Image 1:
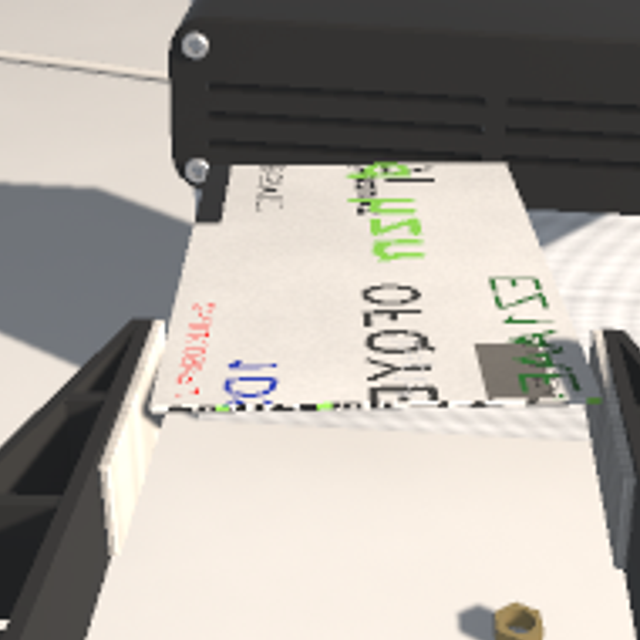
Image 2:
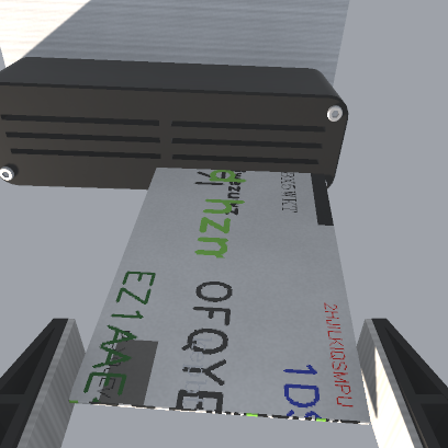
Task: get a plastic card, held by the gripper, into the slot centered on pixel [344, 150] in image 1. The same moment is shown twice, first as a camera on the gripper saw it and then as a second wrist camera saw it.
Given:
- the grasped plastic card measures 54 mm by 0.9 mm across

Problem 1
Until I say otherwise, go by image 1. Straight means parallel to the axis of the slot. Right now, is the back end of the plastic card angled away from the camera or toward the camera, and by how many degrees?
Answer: Toward the camera, 5.3 degrees
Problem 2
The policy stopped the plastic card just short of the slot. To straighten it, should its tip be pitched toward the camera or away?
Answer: Its tip should be pitched toward the camera.
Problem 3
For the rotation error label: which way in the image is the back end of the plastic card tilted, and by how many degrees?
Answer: Right, 4.0°
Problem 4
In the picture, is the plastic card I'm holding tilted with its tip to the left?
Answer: Yes
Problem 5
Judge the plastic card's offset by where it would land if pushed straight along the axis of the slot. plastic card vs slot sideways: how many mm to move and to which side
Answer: 3 mm, left
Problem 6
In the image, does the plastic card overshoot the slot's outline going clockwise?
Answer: No.
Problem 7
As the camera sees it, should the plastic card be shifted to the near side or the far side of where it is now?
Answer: the far side
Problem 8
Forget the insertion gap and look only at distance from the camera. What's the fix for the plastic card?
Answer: Move it away from the camera.
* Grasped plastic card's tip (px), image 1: (357, 166)
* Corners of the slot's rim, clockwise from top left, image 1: (209, 139), (480, 153), (479, 162), (209, 148)
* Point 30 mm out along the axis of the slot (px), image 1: (333, 217)
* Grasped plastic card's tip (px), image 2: (239, 171)
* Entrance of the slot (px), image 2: (248, 126)
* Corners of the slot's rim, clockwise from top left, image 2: (171, 120), (325, 126), (324, 132), (172, 126)
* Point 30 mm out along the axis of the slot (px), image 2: (253, 160)
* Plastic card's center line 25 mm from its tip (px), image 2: (235, 215)
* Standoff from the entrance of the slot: 22 mm
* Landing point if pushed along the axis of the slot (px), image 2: (237, 145)
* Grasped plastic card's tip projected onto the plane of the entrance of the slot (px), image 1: (363, 119)
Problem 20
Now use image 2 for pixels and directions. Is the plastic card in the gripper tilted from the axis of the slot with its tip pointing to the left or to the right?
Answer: Right
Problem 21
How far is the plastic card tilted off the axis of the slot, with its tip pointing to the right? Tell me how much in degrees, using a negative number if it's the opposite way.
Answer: 5.3
